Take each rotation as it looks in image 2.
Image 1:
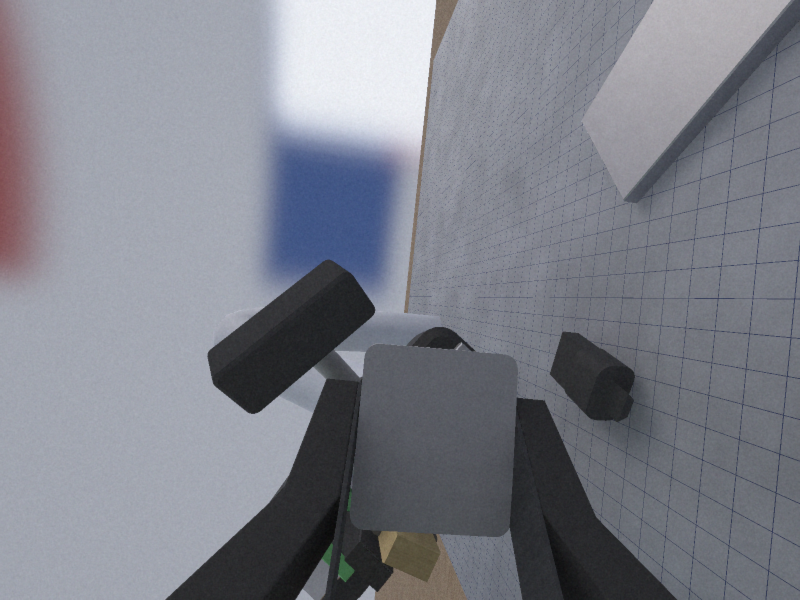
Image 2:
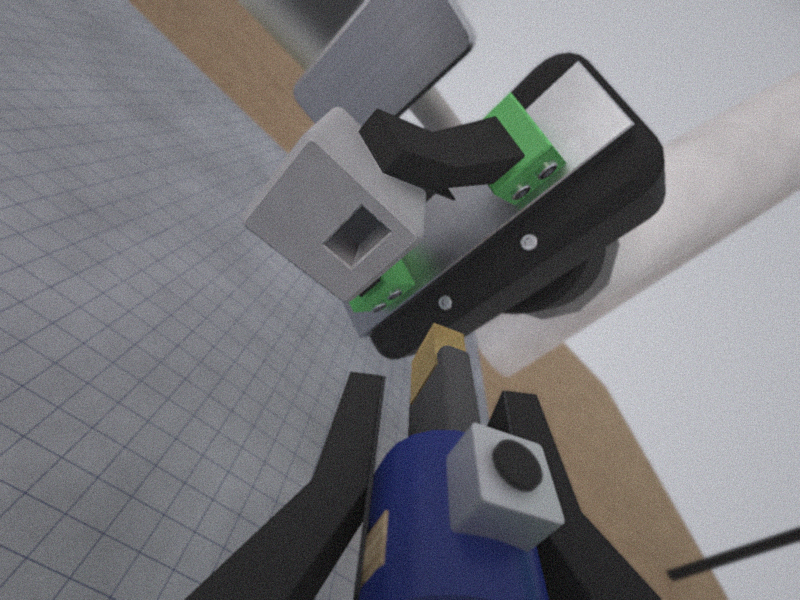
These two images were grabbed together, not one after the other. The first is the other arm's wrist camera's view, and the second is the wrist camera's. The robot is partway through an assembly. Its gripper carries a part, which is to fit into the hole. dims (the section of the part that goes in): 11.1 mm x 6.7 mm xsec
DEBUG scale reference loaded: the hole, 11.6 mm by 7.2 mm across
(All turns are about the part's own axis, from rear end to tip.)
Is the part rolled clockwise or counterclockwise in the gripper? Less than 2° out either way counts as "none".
Clockwise
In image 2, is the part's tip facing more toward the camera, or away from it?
Away
